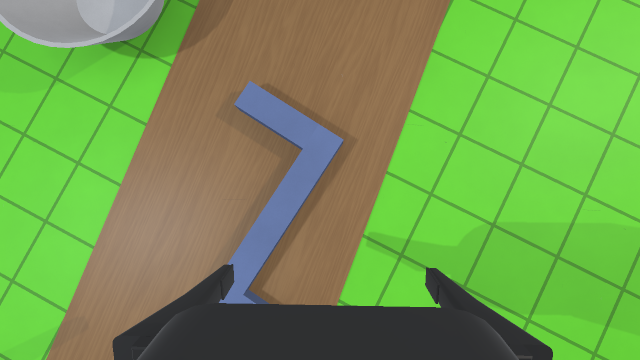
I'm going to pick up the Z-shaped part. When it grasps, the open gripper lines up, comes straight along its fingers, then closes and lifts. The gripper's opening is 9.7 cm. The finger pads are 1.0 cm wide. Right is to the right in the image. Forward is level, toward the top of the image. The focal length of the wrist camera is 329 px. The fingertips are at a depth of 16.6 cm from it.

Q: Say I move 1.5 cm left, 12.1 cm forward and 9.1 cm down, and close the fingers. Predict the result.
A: A finger hits the Z-shaped part on the way in.

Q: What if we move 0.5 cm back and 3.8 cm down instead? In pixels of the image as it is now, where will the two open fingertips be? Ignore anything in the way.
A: (251, 268) and (407, 271)

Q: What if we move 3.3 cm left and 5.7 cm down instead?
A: (210, 255) and (352, 258)
